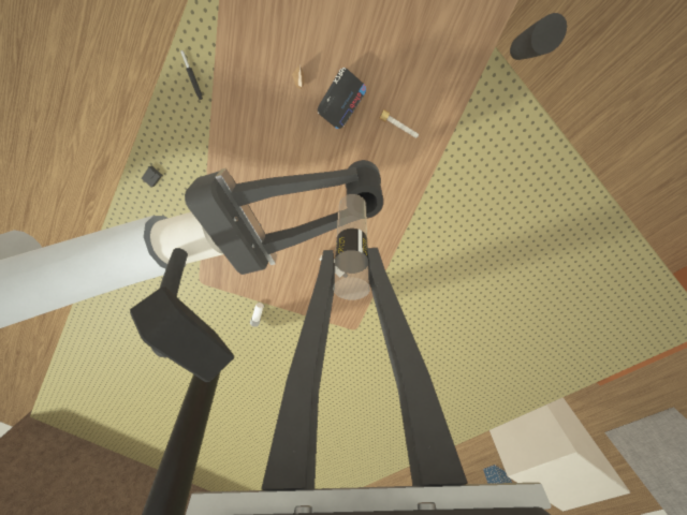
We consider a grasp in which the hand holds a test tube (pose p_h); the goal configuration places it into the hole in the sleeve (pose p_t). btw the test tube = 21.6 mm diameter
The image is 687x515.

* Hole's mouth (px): [365, 203]
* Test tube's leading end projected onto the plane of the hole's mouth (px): [351, 190]
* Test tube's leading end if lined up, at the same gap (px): [366, 218]
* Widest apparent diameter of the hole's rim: 25 px
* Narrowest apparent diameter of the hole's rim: 22 px
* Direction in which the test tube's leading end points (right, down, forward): [0.03, -0.72, 0.70]
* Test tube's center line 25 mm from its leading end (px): [352, 224]
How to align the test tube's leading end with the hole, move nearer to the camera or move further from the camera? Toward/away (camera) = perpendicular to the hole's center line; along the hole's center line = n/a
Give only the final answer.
Further
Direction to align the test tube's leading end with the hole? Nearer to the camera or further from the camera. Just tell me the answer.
Further
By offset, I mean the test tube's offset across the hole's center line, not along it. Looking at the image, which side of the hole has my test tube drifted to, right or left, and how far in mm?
Left, 11 mm
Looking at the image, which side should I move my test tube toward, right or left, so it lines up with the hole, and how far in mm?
Right, 11 mm
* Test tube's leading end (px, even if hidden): [352, 205]
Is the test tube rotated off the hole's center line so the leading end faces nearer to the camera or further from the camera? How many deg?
3° nearer
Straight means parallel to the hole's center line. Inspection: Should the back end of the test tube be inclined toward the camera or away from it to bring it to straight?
The back end should be inclined 3° toward the camera.
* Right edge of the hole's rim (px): [377, 202]
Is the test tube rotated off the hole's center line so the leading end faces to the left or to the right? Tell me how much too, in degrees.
2° right
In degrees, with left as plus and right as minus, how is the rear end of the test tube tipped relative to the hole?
+2°
